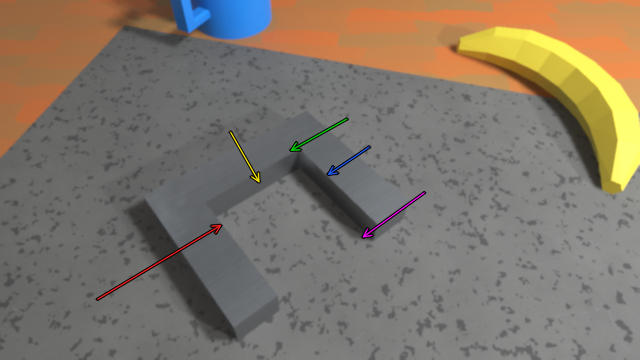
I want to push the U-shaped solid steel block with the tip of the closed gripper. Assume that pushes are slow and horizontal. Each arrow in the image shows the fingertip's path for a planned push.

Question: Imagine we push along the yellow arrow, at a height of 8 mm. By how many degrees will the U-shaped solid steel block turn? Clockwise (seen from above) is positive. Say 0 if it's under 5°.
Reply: 0
